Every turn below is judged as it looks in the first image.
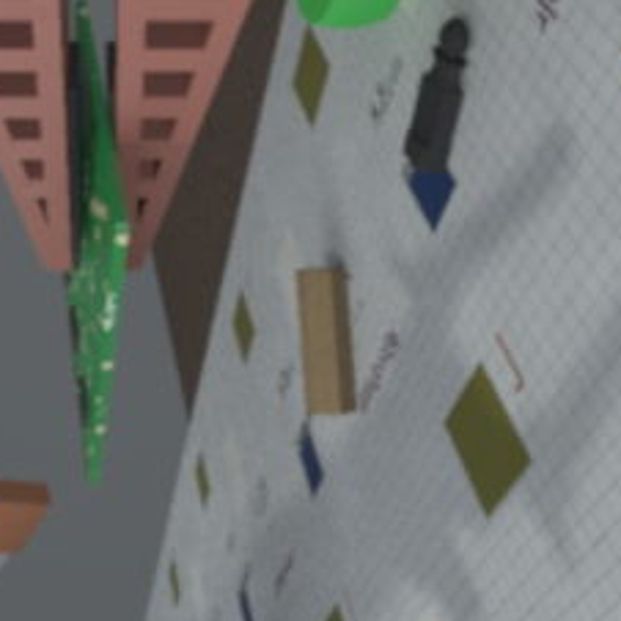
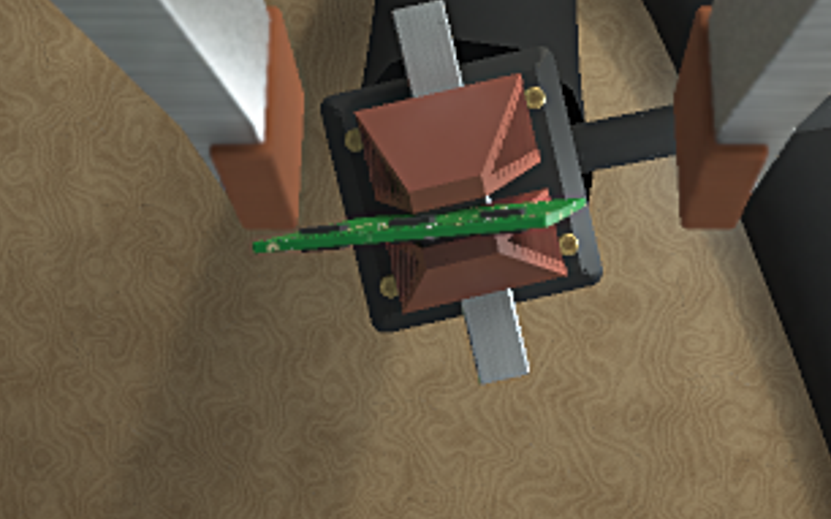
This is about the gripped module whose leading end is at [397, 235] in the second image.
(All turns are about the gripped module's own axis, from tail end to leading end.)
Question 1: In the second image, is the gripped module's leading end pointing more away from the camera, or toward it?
Toward
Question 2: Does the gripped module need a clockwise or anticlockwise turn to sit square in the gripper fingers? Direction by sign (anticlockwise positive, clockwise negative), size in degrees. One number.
-7
